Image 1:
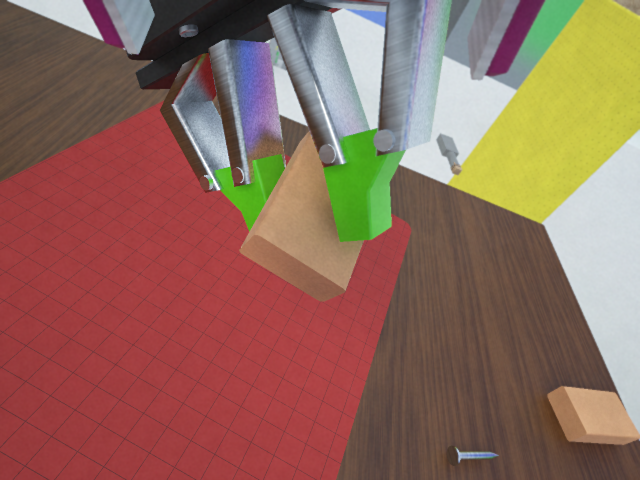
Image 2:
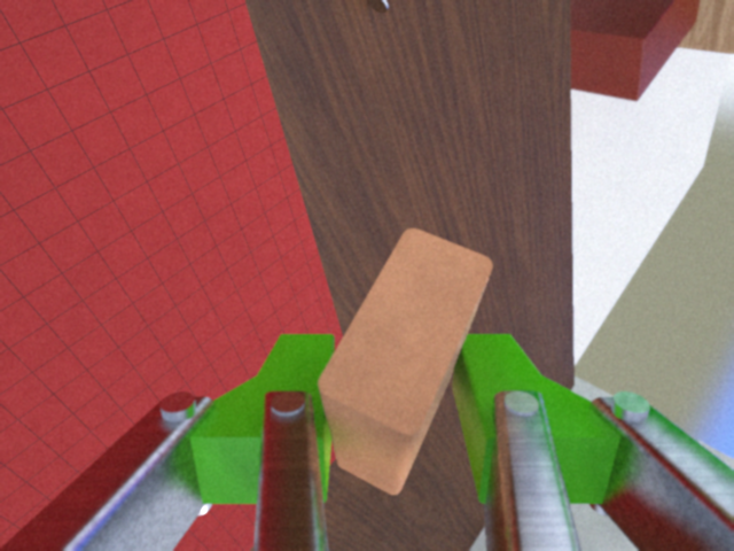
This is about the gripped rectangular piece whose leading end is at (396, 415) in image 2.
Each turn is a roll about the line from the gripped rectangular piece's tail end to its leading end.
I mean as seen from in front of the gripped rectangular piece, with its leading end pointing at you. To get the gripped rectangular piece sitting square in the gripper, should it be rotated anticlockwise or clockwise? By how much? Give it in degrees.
27° clockwise

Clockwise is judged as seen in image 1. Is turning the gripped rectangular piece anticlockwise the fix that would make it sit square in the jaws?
No
